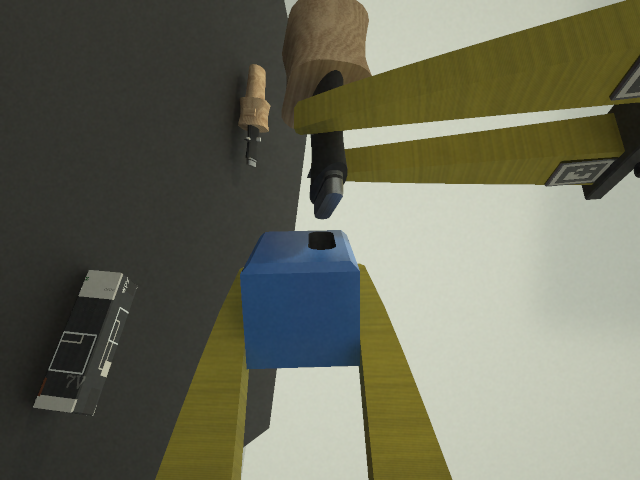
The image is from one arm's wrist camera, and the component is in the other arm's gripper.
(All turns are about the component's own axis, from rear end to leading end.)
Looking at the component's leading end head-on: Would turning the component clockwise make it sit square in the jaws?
No
